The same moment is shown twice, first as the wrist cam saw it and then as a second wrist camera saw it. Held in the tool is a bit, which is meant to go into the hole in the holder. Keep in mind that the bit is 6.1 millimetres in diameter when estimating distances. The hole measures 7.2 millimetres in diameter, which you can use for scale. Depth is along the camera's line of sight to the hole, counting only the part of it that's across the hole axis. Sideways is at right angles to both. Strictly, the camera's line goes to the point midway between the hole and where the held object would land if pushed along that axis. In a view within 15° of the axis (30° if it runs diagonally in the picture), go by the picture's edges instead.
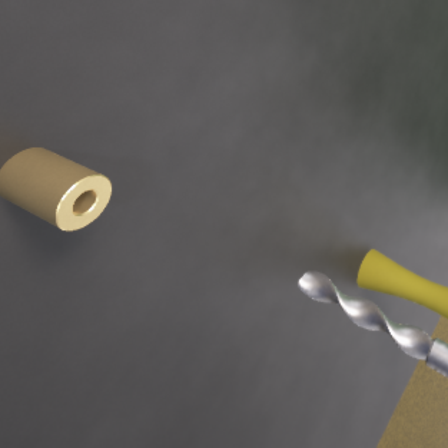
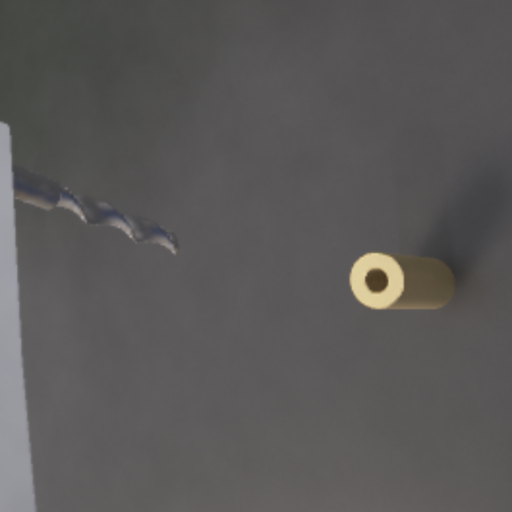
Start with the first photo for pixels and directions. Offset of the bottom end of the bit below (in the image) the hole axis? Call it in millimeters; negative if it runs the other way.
-6.2
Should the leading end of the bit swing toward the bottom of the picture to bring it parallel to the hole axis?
Yes
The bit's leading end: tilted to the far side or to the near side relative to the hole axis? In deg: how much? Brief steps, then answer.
If it were straight, the bit would be seen about 62° from end-on
It's seen about 73° from end-on
Its rear end leans 73 - 62 = 11° to the far side, so its leading end points to the near side
Answer: Near side, 11 degrees
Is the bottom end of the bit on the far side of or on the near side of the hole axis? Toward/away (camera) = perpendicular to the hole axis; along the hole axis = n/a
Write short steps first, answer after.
The first photo: leading end at (303, 278), hole at (85, 202)
The second photo: leading end at (173, 242), hole at (375, 280)
Let g be the gap along the axis, d the offset away from the first photo's camera, and s the offset downward in the first photo
s ≈ -6.2 mm
In the first photo it looks 59.2 mm out along the axis: 0.67 g + 0.74 d + 0.01 s = 59.2
In the second photo it looks -6.2 mm across the axis (down is positive): -0.98 d + 0.18 s = -6.2
Solving: g = 82.7 mm, d = 5.2 mm
Answer: Far side
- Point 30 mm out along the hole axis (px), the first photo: (148, 233)
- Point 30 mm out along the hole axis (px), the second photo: (318, 276)
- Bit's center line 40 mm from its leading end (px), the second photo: (51, 195)
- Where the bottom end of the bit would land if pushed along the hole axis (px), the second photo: (359, 259)
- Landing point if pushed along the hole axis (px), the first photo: (111, 188)
